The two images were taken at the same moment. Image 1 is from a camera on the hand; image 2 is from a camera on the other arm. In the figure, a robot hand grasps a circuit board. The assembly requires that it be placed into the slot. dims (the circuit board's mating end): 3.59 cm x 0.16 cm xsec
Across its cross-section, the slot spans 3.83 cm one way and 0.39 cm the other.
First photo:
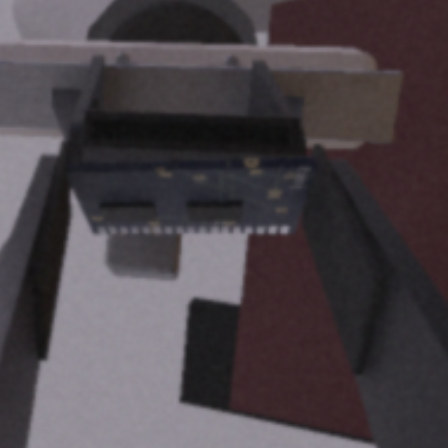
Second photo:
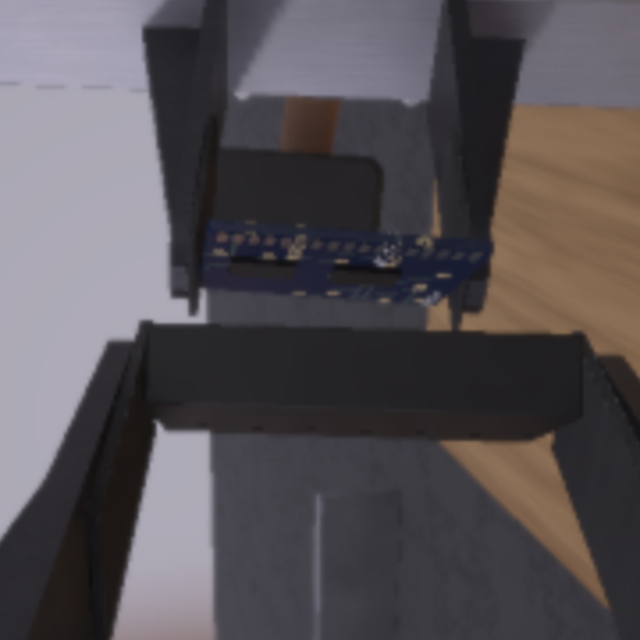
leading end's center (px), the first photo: [191, 230]
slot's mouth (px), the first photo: [190, 131]
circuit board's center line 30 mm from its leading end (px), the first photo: [186, 164]
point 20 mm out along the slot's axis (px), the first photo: [199, 79]
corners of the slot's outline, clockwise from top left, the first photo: [93, 118], [290, 125], [290, 144], [92, 136]
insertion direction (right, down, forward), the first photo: [0.08, 0.34, 0.94]
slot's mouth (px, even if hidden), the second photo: [346, 403]
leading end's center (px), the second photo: [352, 235]
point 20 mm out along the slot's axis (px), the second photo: [336, 424]
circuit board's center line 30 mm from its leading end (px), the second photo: [318, 292]
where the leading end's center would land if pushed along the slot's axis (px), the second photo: [354, 227]
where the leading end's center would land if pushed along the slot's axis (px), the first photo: [189, 235]
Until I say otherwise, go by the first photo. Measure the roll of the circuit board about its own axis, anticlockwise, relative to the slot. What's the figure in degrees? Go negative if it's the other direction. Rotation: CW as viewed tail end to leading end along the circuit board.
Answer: +1.5
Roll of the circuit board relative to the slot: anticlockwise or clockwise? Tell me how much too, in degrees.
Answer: anticlockwise, 1.5°
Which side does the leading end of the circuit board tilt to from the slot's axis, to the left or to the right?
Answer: right
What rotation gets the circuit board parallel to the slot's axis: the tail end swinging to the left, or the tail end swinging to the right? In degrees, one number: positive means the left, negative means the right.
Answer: -5.7
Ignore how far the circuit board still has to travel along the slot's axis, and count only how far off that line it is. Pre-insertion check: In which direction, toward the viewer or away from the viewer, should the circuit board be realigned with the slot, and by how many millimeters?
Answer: Away from the viewer, 21 mm
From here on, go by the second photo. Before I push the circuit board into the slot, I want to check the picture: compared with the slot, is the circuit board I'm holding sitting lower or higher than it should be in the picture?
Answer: higher
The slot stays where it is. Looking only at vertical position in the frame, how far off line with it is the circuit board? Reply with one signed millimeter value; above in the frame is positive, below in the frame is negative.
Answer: +21 mm
